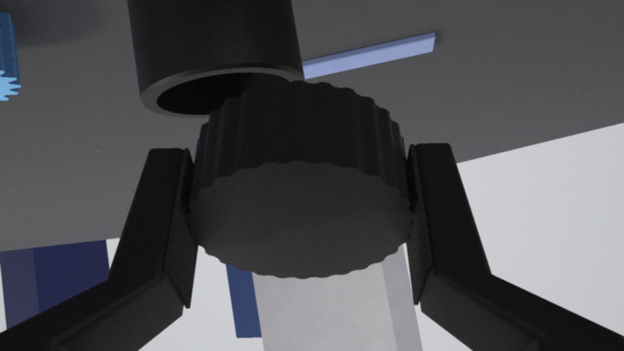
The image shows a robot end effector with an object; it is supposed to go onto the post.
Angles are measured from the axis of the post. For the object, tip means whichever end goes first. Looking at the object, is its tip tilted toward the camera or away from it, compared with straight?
away
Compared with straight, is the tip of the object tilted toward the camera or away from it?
The tip is tilted 29° away from the camera.
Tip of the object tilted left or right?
Right
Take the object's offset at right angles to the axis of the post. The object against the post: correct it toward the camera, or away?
away
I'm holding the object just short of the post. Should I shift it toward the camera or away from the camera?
I should shift it away from the camera.
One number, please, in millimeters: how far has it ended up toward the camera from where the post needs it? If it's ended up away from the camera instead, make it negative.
+0.9 mm
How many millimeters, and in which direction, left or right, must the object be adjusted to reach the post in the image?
10.8 mm, left
